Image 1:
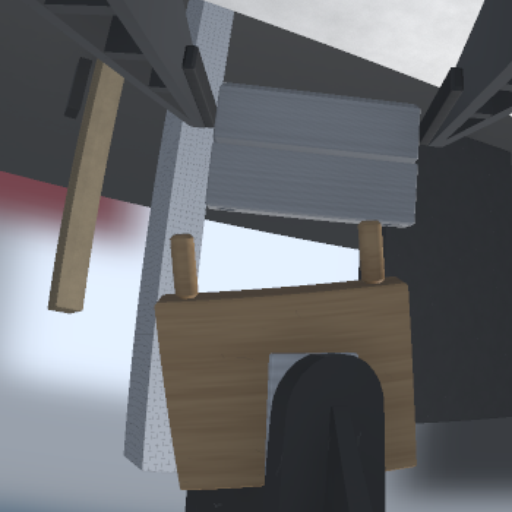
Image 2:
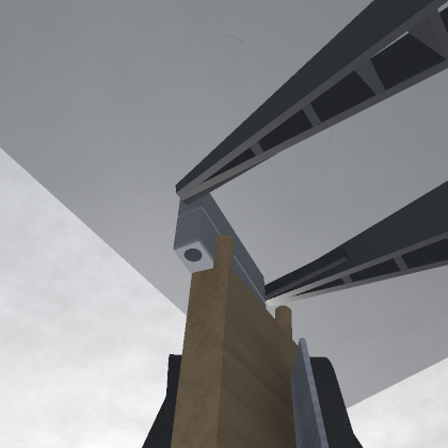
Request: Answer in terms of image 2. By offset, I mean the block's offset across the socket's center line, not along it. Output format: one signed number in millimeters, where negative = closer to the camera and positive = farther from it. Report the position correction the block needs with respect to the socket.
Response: 11.1
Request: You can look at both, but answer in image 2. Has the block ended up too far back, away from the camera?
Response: No
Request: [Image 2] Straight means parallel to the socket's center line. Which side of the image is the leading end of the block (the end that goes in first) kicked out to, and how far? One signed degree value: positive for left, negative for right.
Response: -3°
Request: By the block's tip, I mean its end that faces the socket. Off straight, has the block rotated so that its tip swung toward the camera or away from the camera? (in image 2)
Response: Toward the camera
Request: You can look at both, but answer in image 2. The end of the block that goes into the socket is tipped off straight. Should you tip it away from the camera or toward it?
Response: away
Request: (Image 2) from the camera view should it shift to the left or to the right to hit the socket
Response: to the left
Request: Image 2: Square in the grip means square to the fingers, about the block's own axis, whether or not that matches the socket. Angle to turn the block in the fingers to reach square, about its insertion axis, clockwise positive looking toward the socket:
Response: +31°
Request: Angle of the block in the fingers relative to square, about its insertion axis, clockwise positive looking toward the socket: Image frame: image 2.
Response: -31°
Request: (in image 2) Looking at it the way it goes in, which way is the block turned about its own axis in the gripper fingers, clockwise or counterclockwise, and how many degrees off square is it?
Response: 31° counterclockwise
